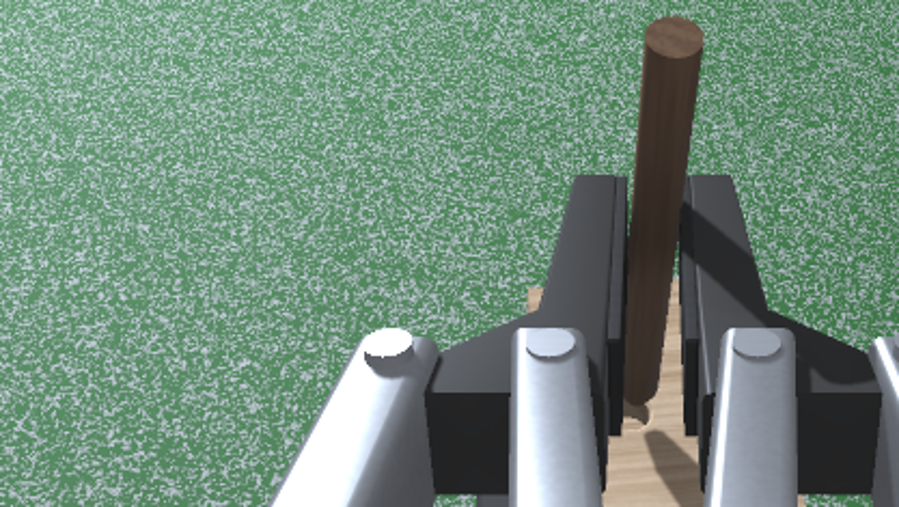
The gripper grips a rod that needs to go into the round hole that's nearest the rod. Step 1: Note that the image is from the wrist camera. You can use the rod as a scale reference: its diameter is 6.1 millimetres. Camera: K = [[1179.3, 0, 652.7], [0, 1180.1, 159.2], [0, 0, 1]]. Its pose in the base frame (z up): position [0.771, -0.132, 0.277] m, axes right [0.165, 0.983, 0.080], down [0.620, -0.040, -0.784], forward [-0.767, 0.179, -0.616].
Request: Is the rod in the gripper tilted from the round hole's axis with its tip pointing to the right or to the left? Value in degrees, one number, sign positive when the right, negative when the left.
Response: 0

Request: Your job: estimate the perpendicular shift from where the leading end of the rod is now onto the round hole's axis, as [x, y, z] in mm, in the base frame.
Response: [0.1, -0.8, 0.0]

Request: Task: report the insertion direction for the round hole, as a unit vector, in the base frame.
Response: [0.00, 0.00, -1.00]

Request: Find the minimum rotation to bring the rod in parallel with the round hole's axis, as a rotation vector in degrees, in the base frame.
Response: [-3, -11, 0]

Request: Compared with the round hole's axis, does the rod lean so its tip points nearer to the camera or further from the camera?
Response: Further
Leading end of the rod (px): (636, 396)
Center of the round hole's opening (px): (629, 412)
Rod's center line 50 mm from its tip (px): (658, 187)
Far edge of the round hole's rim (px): (631, 396)
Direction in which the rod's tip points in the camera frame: [-0.06, 0.64, 0.76]
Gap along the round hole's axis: 3.3 mm
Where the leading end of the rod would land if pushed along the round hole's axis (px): (635, 411)
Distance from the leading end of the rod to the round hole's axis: 0.8 mm
